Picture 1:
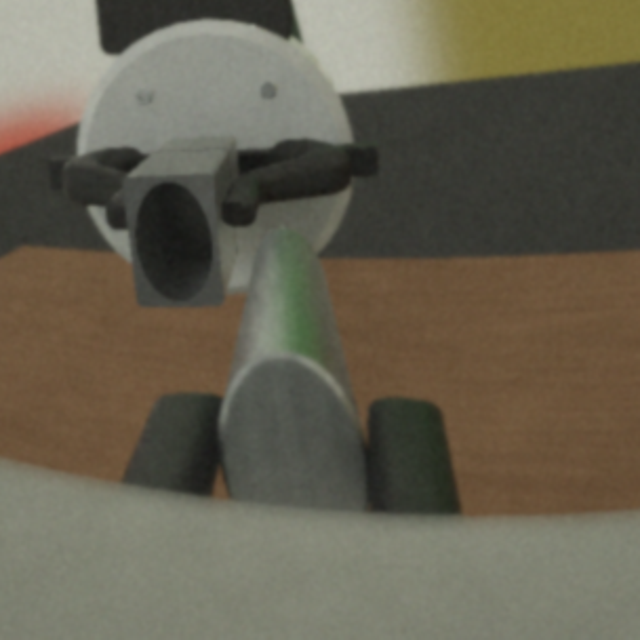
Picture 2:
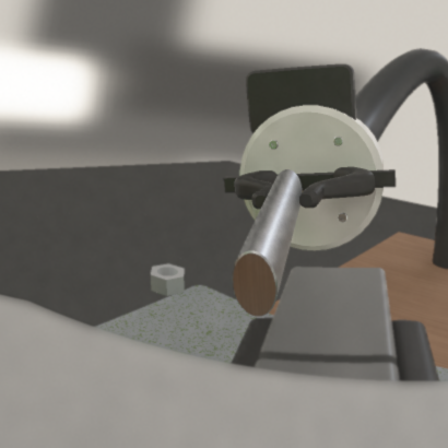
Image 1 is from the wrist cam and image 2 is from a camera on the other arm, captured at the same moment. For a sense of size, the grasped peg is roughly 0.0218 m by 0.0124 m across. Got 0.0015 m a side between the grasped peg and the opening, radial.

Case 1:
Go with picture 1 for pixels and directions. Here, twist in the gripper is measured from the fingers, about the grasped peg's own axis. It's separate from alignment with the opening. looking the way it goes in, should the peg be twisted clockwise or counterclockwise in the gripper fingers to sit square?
clockwise
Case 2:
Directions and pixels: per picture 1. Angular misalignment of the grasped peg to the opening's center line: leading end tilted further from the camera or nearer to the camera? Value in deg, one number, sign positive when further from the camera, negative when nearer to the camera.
+8
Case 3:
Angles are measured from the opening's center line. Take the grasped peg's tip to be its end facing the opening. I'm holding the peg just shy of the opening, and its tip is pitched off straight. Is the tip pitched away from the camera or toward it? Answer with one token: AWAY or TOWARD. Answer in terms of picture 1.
AWAY
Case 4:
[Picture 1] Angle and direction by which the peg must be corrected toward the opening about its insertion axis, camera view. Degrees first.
5° clockwise
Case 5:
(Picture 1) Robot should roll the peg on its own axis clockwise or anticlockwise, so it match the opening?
clockwise
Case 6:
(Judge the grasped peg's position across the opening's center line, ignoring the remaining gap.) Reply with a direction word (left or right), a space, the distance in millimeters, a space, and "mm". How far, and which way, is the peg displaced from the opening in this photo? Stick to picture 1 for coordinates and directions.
right 22.7 mm
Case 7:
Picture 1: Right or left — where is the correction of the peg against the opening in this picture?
Left
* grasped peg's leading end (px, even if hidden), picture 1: (290, 290)
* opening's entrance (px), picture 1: (173, 243)
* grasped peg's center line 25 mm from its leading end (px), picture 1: (291, 334)
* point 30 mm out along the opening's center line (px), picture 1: (140, 299)
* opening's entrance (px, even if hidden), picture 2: (339, 326)
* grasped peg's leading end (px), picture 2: (254, 286)
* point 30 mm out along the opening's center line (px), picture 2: (344, 264)
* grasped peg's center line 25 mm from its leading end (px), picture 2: (270, 240)
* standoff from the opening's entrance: 20.6 mm
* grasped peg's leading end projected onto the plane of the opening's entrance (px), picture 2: (230, 330)
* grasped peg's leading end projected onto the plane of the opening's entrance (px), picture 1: (292, 252)
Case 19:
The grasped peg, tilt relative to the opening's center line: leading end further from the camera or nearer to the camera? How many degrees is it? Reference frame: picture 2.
6 degrees further
